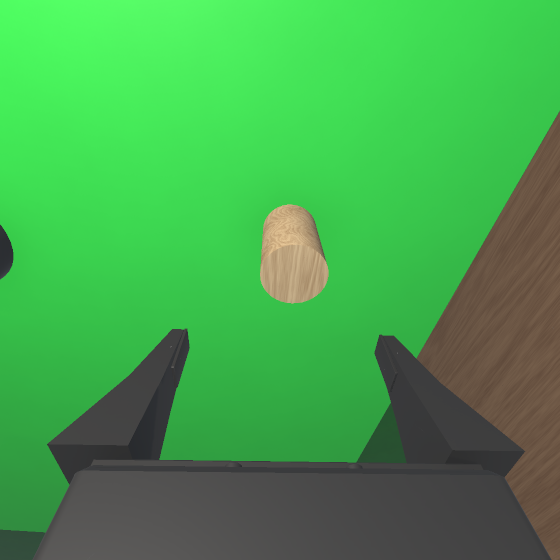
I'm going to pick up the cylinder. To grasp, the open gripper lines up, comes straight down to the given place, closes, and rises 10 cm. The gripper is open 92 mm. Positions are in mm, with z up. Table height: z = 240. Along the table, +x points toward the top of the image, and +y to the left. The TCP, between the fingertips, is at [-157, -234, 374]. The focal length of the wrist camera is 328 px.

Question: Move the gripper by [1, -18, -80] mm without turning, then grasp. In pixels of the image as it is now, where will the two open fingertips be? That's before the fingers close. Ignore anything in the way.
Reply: [239, 257] and [371, 263]

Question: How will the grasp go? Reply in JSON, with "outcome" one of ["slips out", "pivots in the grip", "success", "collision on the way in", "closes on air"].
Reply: {"outcome": "success"}

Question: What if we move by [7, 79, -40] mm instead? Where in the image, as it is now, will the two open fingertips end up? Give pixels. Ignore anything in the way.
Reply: [62, 282] and [224, 288]

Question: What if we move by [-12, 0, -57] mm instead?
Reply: [210, 292] and [350, 297]
